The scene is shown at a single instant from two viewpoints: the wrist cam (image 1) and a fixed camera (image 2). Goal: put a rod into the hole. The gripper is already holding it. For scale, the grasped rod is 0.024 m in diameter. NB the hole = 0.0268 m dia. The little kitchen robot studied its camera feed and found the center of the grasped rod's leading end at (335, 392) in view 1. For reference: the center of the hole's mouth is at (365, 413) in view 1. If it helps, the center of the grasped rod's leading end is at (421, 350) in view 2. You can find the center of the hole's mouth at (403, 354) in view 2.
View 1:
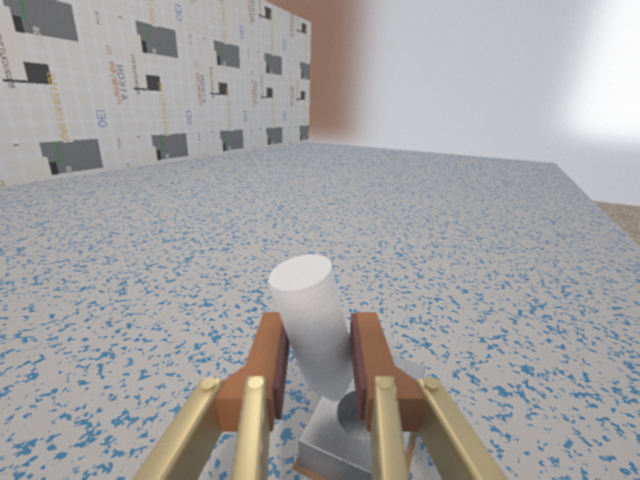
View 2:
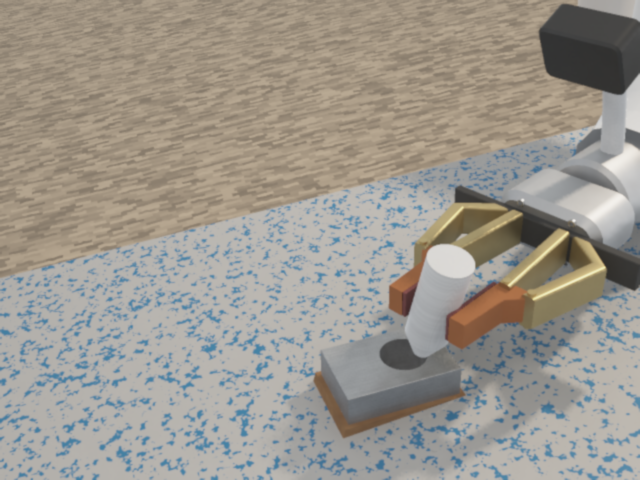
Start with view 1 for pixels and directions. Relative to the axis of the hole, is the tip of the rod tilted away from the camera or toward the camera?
Away

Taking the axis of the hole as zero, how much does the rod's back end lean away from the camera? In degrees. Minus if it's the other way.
-3

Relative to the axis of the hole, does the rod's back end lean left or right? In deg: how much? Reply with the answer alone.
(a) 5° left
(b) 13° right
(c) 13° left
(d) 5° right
c
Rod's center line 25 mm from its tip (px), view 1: (323, 352)
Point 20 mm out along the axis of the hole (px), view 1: (367, 382)
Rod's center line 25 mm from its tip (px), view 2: (431, 319)
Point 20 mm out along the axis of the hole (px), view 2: (404, 326)
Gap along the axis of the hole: 11.8 mm
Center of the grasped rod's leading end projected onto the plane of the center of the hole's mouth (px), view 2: (420, 367)
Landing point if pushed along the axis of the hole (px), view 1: (335, 409)

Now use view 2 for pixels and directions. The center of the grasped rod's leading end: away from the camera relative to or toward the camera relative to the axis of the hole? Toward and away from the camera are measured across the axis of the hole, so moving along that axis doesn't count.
Toward

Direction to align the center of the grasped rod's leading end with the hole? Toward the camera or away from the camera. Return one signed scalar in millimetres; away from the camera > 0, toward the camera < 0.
10.2
